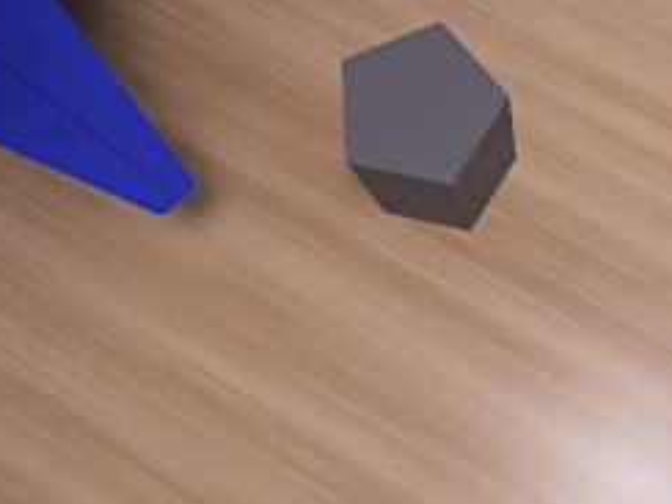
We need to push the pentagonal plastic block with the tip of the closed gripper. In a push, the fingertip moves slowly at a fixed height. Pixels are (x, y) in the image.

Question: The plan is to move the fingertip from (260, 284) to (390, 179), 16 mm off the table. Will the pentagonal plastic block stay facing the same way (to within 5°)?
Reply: Yes
